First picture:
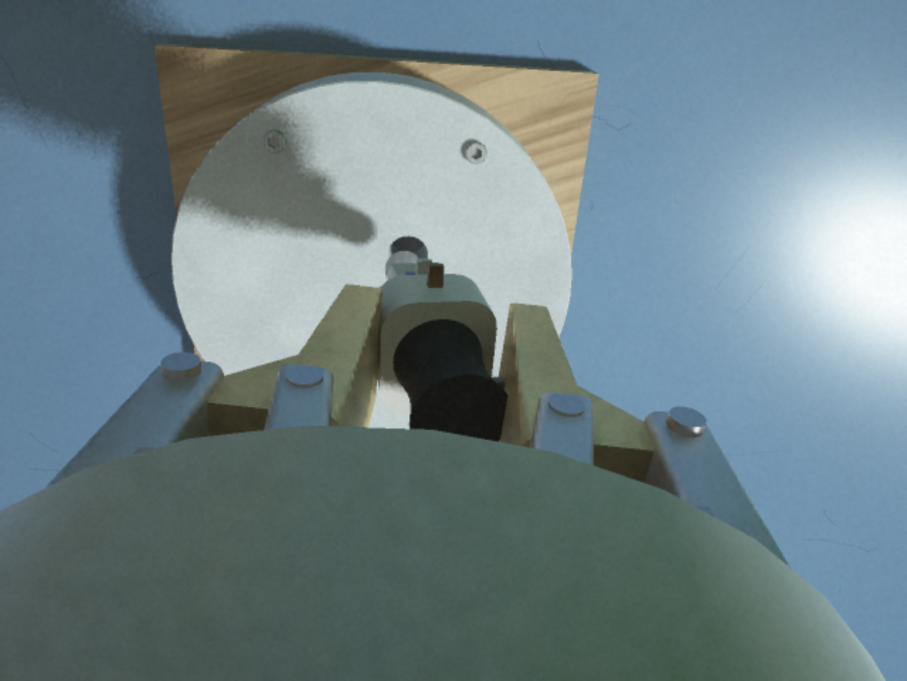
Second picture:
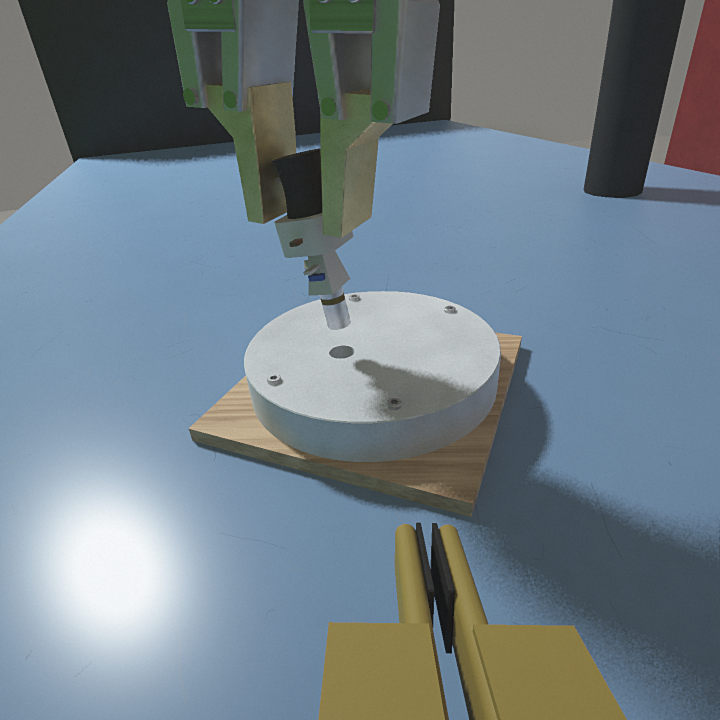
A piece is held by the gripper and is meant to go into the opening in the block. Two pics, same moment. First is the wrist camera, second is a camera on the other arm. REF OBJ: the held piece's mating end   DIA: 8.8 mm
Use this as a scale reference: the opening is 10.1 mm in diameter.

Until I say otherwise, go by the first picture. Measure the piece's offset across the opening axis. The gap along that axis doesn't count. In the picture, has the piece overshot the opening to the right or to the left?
It has overshot to the left.
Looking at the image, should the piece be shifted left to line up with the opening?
No
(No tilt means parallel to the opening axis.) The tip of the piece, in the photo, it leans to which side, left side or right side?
left
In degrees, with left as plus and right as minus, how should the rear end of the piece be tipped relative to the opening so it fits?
+10°
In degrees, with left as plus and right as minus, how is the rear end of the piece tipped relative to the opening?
-10°
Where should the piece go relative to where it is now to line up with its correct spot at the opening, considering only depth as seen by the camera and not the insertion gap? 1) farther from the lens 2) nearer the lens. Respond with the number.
1
